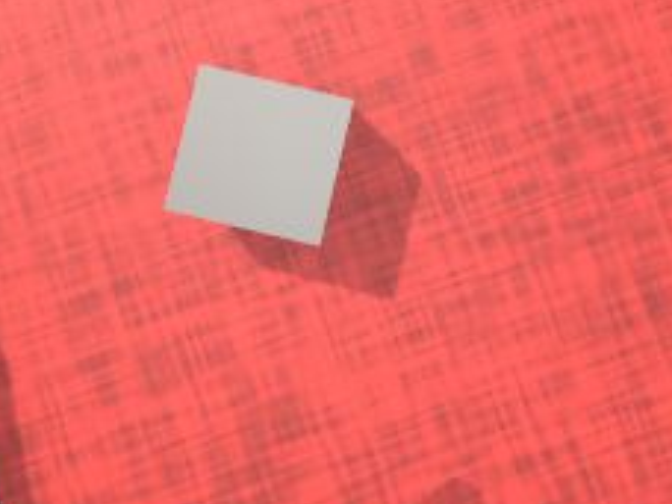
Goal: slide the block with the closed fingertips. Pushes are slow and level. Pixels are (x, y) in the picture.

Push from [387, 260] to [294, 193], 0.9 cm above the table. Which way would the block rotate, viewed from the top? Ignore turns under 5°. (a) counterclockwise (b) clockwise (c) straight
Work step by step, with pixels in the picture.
In the picture, it goes mostly left.
The center of mass is at [269, 151]. Projected to the push's height, it's at [274, 150].
The push's line passes below the center of mass.
Pushing left, below the center of mass, turns it clockwise.
Answer: b
